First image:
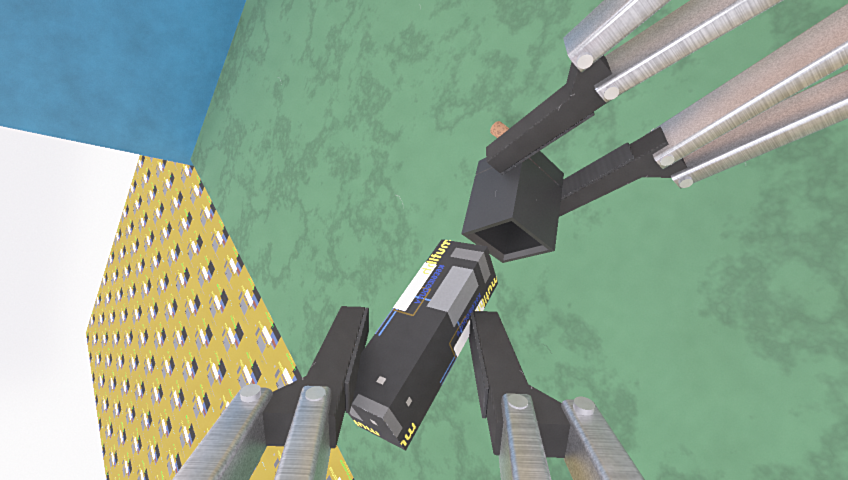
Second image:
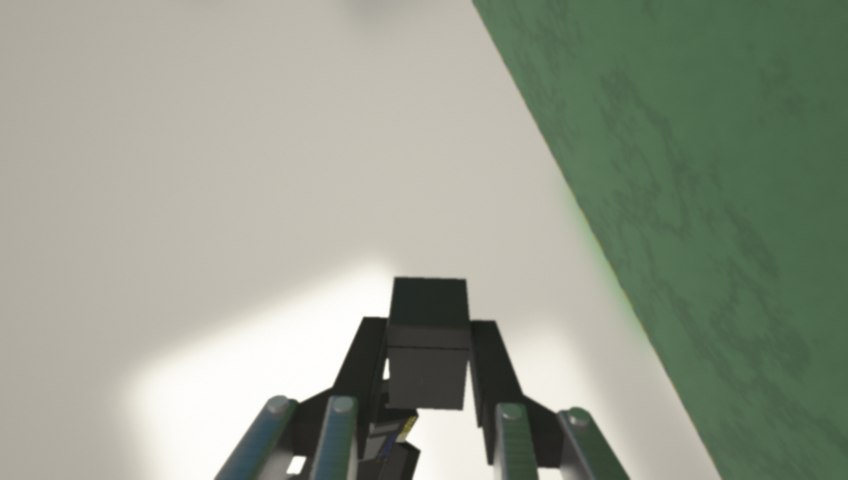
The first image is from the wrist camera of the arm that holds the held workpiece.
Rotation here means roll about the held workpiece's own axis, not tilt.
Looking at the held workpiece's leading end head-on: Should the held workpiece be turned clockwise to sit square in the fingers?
No
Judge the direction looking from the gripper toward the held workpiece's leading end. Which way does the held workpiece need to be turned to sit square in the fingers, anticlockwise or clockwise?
Clockwise
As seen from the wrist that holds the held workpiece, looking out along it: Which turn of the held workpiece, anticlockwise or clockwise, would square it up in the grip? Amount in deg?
Clockwise, 21.8 degrees
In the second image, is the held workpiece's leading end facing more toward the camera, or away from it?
Toward
